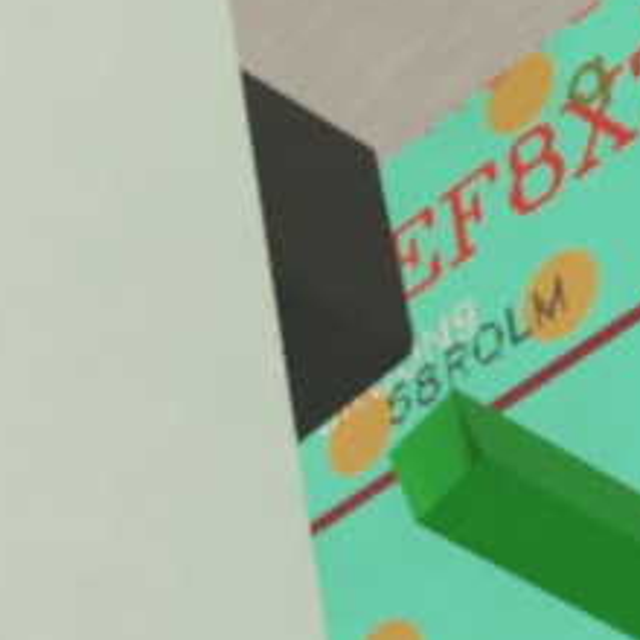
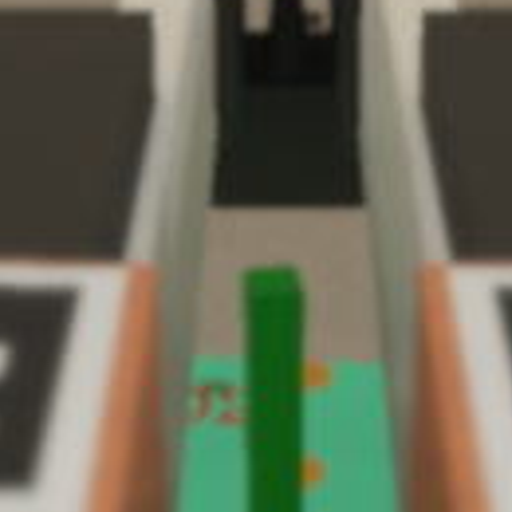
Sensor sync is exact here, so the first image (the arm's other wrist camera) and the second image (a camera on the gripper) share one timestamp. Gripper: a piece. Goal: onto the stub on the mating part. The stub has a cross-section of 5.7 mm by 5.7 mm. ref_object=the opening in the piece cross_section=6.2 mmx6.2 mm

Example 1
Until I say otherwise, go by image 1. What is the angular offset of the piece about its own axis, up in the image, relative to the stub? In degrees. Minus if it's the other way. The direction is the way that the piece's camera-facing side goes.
-10
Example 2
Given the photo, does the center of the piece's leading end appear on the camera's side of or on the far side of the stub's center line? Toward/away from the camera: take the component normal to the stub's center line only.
far side
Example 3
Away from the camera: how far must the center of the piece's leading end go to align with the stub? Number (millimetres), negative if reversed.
-1.2
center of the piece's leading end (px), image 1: (297, 324)
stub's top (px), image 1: (434, 454)
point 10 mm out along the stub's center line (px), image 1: (301, 381)
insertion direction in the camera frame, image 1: [0.80, 0.47, 0.37]
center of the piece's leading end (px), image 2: (286, 175)
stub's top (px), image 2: (273, 280)
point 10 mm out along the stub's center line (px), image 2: (272, 196)
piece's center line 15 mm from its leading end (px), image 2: (287, 41)
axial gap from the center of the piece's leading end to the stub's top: 11.2 mm
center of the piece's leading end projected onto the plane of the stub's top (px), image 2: (286, 269)
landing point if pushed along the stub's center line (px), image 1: (445, 407)
